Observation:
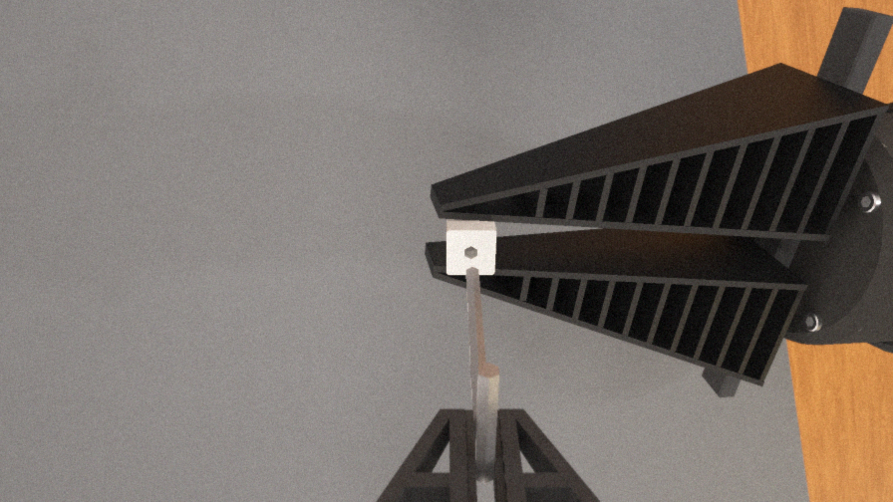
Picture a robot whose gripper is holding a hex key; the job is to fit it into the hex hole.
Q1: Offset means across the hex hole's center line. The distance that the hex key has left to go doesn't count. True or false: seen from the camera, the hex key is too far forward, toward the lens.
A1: True
